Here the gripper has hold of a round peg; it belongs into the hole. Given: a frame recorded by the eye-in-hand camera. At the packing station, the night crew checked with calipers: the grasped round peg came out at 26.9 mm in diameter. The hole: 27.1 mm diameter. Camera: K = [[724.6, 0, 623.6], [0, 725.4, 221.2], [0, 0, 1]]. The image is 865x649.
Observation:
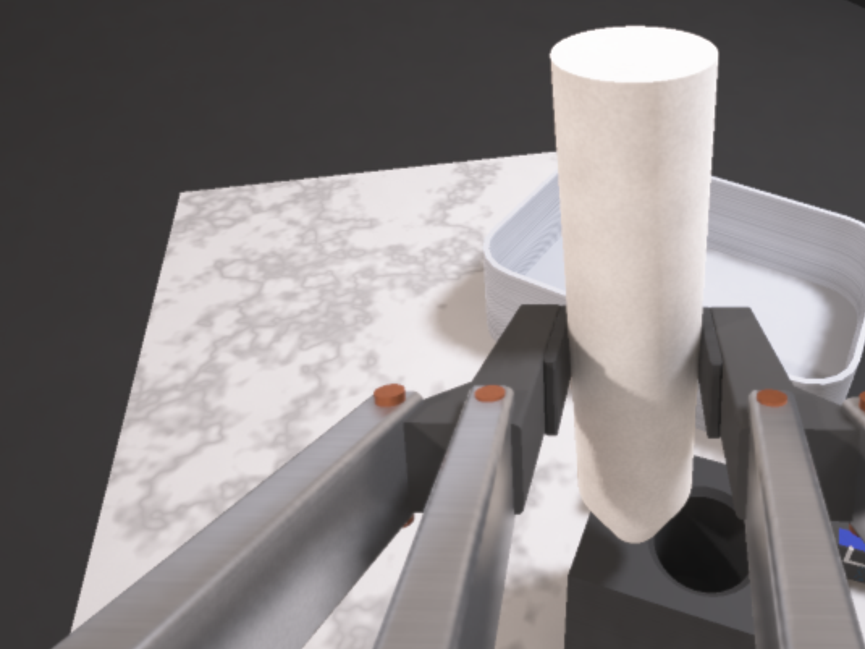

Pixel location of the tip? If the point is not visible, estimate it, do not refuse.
[634, 521]
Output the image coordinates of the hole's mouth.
[705, 537]
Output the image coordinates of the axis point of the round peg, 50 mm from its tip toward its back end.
[634, 371]
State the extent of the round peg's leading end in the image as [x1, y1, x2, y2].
[610, 500, 658, 542]
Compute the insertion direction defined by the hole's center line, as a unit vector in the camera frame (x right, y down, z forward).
[-0.07, 0.81, 0.58]
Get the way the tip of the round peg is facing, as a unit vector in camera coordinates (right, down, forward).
[0.01, 0.85, 0.53]
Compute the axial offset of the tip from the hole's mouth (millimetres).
13.1 mm
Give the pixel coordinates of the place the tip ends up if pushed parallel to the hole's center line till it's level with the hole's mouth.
[630, 549]
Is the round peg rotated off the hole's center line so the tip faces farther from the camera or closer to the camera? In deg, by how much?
closer, 3°
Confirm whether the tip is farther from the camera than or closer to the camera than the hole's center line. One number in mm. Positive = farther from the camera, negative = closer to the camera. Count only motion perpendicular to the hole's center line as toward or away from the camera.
-8.6
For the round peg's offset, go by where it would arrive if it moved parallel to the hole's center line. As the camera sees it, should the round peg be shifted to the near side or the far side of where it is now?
the far side
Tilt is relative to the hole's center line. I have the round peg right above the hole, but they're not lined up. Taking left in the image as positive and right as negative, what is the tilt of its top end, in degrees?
5°
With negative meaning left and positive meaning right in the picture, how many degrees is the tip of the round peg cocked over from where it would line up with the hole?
5°
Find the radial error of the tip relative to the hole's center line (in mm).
20.3 mm
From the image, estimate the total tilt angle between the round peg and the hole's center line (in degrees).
6°
